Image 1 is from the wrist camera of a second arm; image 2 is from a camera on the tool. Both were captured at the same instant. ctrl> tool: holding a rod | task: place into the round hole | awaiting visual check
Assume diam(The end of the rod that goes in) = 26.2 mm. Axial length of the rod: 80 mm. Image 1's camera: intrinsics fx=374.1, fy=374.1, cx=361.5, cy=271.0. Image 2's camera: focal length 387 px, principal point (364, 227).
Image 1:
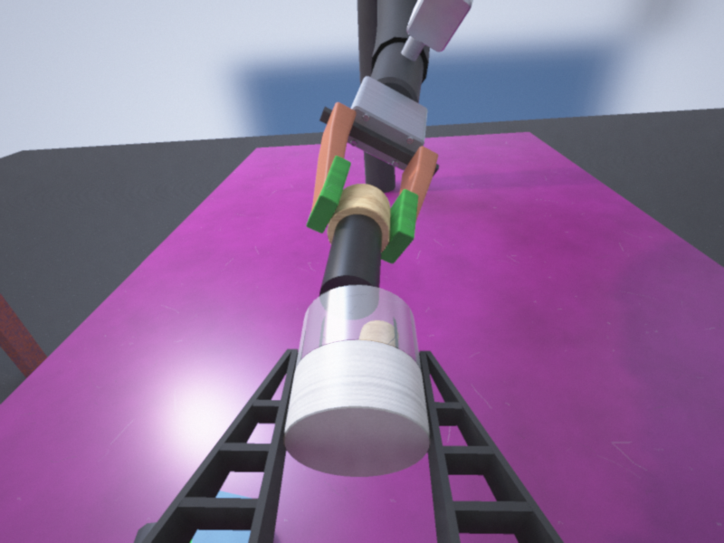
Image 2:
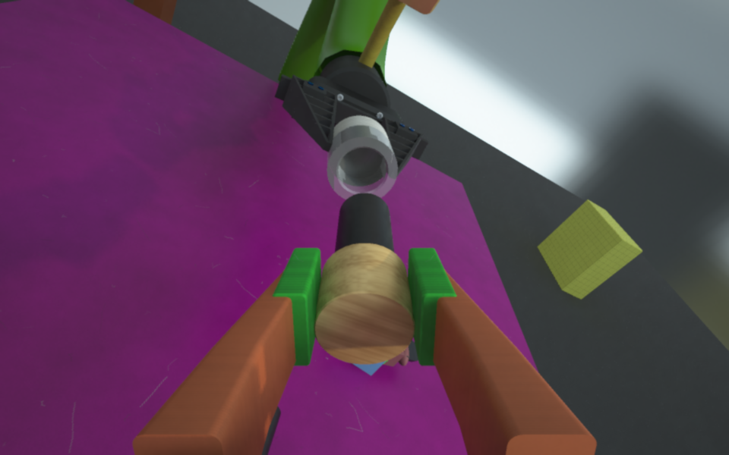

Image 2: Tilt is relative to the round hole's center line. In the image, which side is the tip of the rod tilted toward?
Right
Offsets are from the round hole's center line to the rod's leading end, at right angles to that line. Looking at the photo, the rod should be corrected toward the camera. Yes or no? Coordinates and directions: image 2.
Yes
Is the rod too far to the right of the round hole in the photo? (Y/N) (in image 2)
N
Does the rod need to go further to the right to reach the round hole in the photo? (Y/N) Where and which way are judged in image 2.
Y
